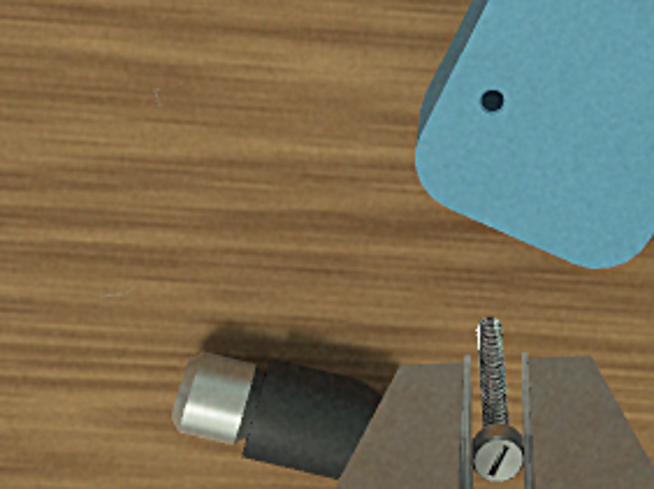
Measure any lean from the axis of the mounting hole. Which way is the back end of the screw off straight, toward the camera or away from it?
Away from the camera, by 6.0°.
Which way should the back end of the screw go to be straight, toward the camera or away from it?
Toward the camera, by 6.0°.
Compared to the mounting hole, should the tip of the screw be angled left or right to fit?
Right.
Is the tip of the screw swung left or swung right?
It's swung left.
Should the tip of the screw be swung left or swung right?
It should be swung right.
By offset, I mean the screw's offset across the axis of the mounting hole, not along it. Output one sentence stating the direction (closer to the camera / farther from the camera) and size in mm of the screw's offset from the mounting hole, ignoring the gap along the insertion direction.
The screw is 5.3 mm closer to the camera.
